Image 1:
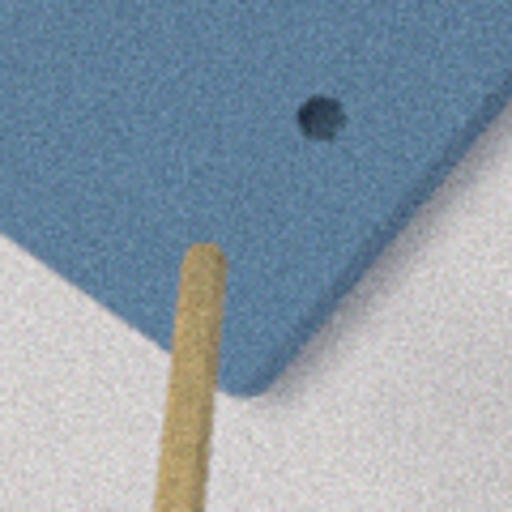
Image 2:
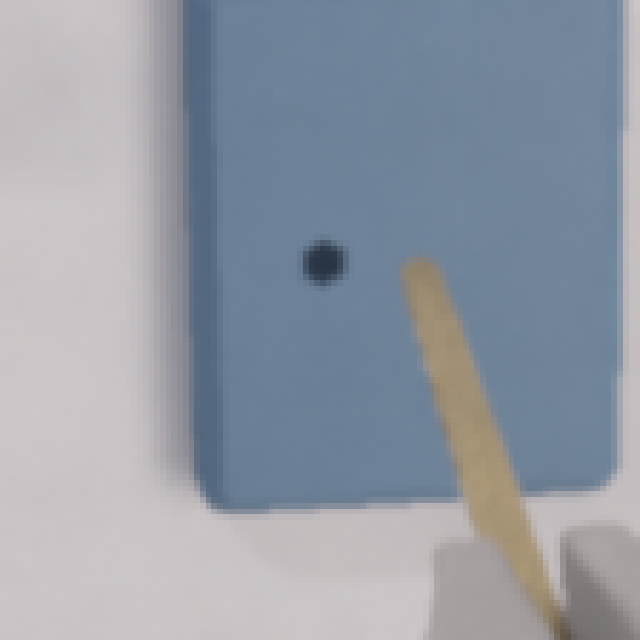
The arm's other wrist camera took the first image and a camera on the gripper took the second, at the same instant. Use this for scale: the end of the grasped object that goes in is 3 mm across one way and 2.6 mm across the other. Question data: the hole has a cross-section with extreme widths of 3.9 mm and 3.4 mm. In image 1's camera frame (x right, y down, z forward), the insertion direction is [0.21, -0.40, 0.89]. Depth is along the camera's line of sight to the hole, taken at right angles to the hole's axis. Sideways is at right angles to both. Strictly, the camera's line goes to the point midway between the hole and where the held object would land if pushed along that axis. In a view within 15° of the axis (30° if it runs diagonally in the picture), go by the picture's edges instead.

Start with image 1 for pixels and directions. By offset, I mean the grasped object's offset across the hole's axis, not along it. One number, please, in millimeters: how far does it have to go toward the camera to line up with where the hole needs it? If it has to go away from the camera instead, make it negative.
+3.3 mm
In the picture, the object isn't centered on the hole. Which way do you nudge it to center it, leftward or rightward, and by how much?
Rightward, 5.2 mm
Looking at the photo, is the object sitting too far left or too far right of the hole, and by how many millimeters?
Too far left, 5.2 mm
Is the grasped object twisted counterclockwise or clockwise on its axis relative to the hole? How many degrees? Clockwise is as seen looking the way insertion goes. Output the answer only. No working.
5° counterclockwise
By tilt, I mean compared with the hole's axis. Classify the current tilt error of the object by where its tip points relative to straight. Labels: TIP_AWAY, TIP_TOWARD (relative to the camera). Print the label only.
TIP_TOWARD
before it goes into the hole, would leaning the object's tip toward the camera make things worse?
yes
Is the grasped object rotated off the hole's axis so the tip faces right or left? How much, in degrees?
5° left
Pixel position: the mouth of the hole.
(321,119)
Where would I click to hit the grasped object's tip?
(205,259)
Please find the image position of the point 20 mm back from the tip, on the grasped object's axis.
(190,398)
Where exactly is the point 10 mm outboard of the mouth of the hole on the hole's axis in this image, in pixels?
(310,164)
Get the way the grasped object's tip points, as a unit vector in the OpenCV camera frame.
[0.15, -0.46, 0.87]
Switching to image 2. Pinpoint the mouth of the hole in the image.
(324,263)
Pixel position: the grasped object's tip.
(420,275)
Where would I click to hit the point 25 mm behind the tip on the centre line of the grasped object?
(451,371)
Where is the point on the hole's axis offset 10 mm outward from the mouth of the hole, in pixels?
(341,295)
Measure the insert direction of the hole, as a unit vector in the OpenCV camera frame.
[-0.16, -0.18, 0.97]
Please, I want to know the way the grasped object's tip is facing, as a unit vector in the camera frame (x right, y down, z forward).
[-0.07, -0.17, 0.98]
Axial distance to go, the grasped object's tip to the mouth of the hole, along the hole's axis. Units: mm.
24.0 mm
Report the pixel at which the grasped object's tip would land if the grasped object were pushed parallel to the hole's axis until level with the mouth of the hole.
(368,199)
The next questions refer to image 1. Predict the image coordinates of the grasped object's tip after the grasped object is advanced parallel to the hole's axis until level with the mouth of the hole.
(241,141)
